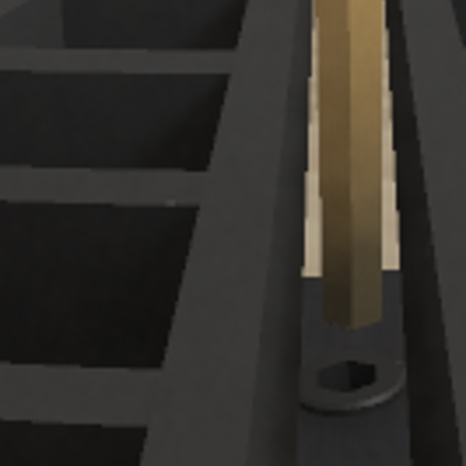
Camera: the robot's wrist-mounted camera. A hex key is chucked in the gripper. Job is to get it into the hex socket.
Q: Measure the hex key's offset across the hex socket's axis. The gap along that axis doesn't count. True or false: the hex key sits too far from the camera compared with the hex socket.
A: False
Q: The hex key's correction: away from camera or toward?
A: Away from the camera.
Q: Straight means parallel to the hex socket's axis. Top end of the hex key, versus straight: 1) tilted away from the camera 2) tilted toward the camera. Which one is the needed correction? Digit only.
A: 1
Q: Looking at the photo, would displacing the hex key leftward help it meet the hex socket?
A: Yes
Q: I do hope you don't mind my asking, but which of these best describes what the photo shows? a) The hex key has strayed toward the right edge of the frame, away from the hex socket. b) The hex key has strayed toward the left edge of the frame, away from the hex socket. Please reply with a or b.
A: a
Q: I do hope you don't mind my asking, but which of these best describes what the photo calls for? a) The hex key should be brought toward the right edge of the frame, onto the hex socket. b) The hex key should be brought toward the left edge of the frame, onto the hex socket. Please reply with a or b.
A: b
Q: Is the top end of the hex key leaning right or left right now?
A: Right
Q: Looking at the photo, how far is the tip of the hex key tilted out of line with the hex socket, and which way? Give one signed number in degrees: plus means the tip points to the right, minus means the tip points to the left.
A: -5°
